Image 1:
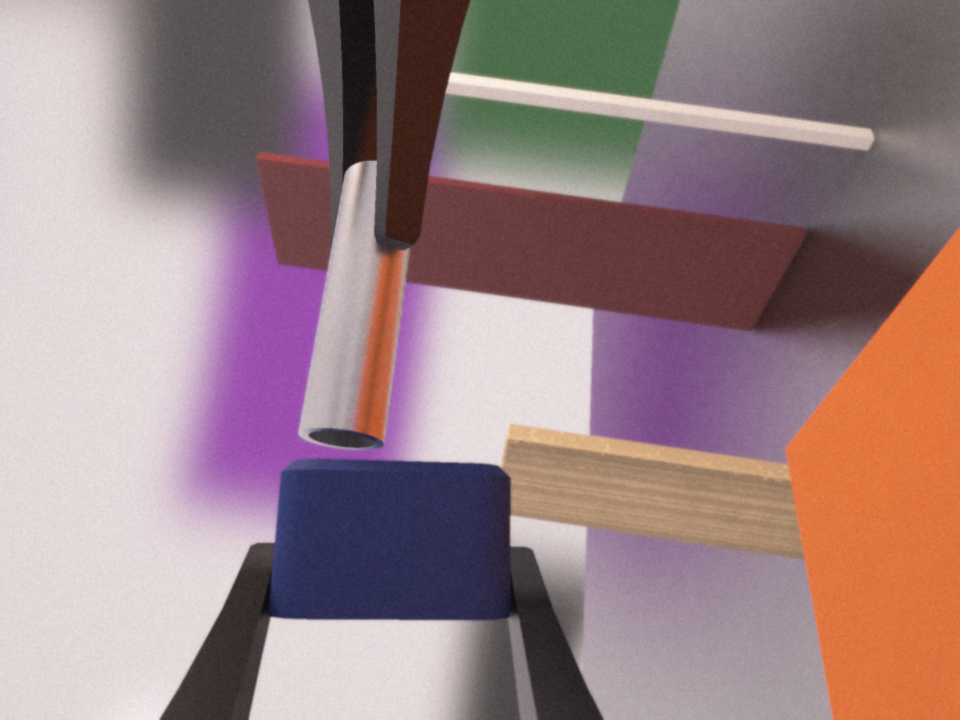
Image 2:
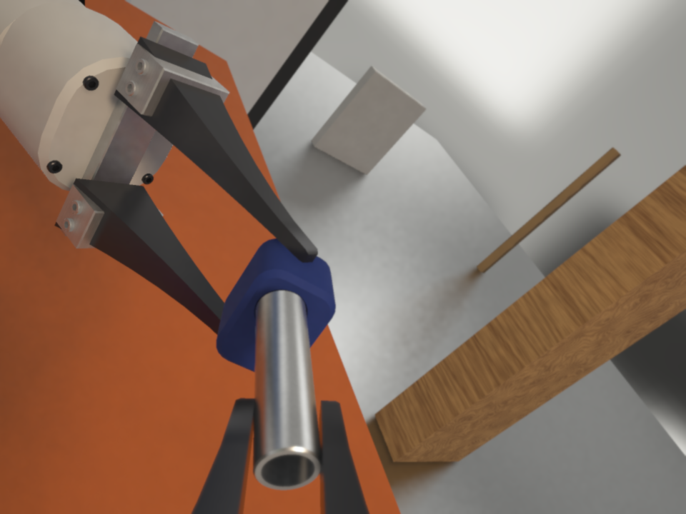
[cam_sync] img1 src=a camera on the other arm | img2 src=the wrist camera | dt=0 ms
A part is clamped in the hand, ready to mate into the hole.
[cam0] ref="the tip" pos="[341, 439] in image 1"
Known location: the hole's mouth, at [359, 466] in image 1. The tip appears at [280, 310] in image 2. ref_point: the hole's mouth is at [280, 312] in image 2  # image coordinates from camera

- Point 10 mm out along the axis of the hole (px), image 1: [363, 403]
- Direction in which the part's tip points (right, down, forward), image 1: [-0.08, 0.93, -0.36]
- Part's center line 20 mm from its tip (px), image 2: [283, 364]
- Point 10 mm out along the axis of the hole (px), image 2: [280, 333]
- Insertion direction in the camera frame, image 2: [-0.08, -0.44, 0.89]
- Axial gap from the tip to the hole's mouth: 4 mm
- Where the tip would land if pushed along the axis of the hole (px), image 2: [281, 302]
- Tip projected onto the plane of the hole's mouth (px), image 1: [340, 464]

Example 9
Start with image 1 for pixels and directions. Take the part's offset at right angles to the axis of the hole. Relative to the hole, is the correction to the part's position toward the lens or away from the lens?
Away from the lens

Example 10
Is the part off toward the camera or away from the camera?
toward the camera

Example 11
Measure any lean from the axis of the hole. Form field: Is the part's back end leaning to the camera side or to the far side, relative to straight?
The back end leans 5° to the far side.

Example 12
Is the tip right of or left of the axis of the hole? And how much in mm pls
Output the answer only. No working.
3 mm left

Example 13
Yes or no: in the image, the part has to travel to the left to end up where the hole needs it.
No

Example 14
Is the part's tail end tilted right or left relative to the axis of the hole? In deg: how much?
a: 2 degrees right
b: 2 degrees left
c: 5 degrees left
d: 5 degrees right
d

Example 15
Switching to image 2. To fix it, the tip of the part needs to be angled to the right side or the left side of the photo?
It needs to be angled to the right side.

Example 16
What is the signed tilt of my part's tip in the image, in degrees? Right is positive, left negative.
-3°
